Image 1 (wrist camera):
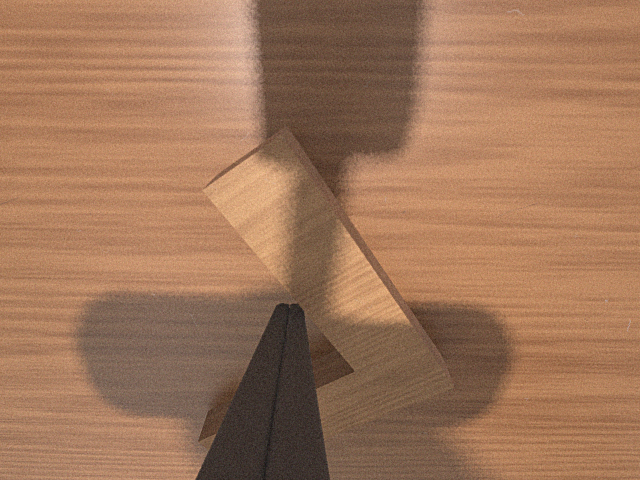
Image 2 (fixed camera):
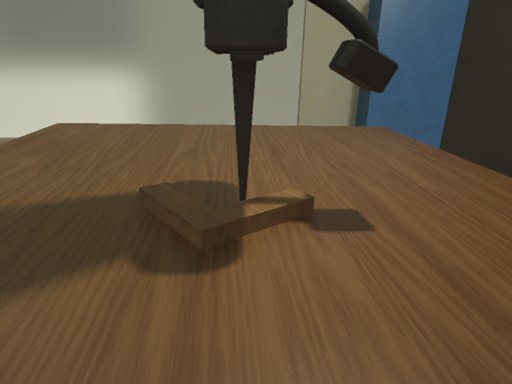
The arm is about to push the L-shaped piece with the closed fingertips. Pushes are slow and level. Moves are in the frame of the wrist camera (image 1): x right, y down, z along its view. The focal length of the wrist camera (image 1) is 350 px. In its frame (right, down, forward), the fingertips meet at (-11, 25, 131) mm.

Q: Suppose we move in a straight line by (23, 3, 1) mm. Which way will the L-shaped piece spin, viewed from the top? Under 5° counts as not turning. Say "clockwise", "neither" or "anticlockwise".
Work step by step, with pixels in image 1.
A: The push goes from (289, 307) to (351, 314).
In image 1, it goes mostly right.
The center of mass is at (321, 347).
The push's line passes above the center of mass.
Pushing right, above the center of mass, turns it clockwise.
Answer: clockwise

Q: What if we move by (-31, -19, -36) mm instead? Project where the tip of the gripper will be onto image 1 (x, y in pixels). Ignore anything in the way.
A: (163, 262)

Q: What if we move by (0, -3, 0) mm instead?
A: (289, 299)

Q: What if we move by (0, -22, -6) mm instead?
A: (288, 248)
